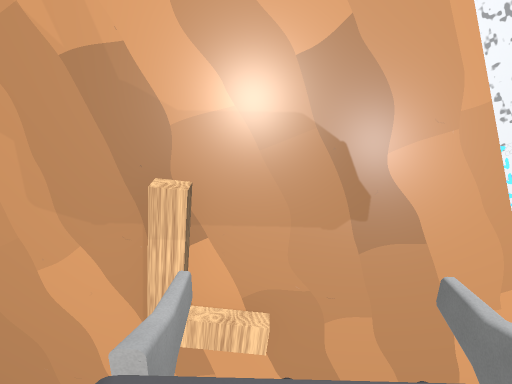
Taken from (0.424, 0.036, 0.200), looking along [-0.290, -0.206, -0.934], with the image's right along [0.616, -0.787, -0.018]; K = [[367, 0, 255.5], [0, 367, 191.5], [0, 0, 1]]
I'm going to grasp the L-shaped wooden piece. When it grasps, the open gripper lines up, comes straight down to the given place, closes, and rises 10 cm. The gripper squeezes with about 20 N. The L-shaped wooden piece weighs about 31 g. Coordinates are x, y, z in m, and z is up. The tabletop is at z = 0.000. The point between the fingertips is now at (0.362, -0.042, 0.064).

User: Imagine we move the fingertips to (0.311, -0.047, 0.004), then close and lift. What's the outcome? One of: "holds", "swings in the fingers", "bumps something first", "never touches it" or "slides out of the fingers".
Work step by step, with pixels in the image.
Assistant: Open fingertips: (171, 286) and (340, 290)
Their height above the table: 0.004 m
Way in: a finger hits the L-shaped wooden piece at (166, 289).
Answer: bumps something first
